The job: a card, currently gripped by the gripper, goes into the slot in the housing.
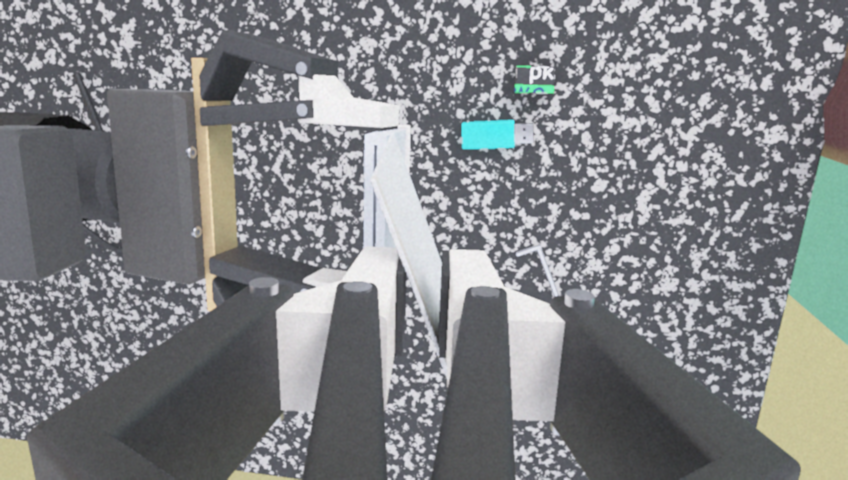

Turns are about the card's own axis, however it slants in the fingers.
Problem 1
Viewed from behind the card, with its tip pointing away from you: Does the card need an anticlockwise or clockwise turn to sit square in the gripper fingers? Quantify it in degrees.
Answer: 21.5 degrees clockwise
